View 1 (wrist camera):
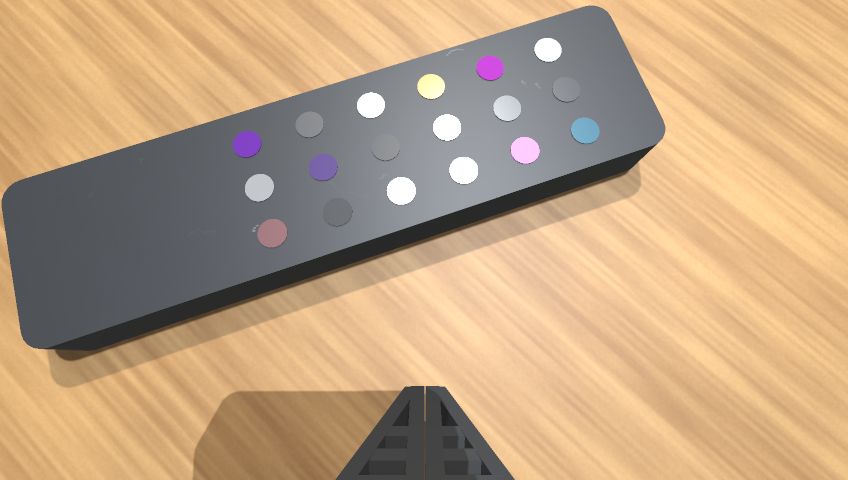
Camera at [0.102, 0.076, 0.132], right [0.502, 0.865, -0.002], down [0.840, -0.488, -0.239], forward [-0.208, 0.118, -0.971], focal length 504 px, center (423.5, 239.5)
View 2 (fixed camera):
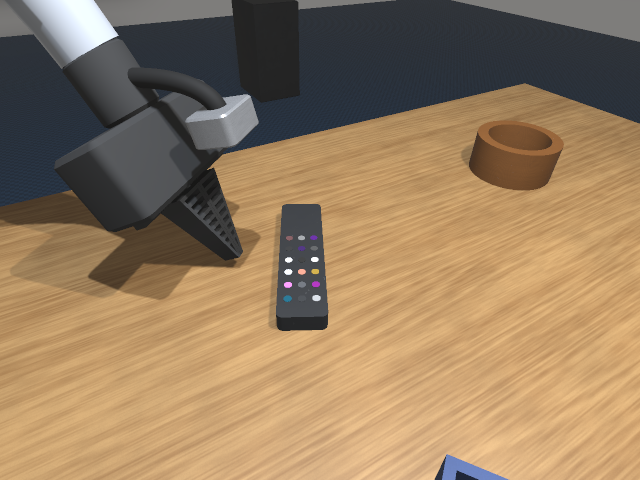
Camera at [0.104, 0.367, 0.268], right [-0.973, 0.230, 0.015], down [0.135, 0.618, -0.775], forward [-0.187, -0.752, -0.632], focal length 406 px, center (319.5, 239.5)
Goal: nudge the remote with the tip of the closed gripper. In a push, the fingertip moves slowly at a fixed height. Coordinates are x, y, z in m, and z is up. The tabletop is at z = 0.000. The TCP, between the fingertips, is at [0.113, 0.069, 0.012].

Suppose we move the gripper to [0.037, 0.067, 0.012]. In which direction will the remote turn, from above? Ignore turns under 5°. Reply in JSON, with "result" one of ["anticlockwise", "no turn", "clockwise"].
{"result": "clockwise"}
